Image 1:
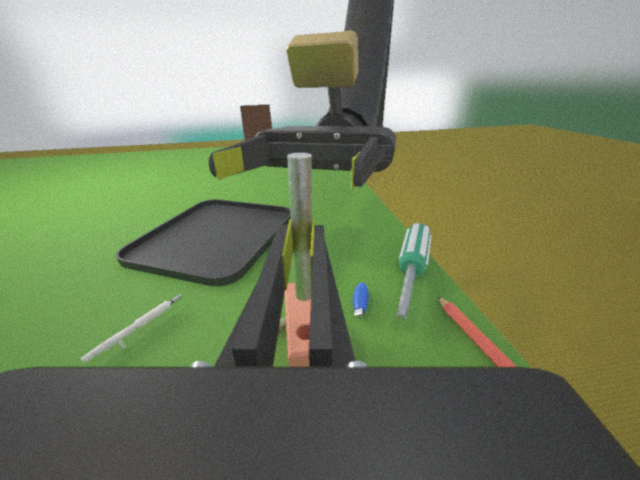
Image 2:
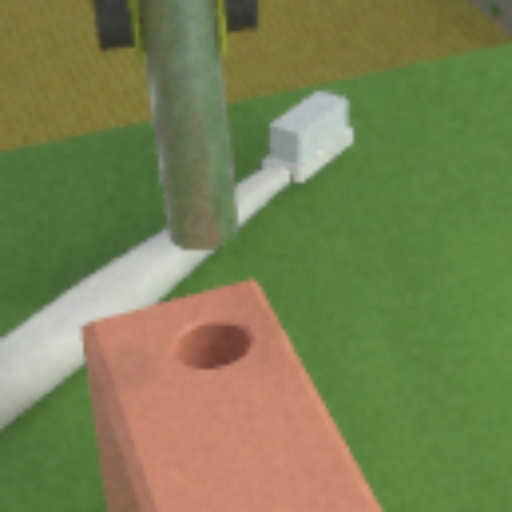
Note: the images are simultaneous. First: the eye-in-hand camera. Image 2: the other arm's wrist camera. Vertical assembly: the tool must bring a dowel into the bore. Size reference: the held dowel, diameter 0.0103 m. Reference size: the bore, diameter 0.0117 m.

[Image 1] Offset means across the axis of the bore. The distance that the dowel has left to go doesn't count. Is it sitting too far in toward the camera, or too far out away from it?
Too far out away from it
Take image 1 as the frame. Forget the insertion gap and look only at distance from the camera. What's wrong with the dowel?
Too far from the camera.
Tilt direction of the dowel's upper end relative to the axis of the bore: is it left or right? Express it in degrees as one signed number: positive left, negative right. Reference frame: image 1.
-1
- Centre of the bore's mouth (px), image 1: [306, 331]
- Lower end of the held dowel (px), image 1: [304, 295]
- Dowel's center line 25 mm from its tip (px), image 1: [303, 258]
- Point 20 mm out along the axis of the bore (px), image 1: [304, 307]
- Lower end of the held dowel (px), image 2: [204, 230]
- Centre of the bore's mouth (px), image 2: [212, 342]
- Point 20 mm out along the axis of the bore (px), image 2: [201, 235]
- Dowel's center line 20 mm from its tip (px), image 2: [189, 112]
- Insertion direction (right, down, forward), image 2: [0.01, 0.91, 0.41]
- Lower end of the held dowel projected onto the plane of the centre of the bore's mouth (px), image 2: [217, 362]
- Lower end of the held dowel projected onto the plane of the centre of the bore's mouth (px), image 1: [306, 324]
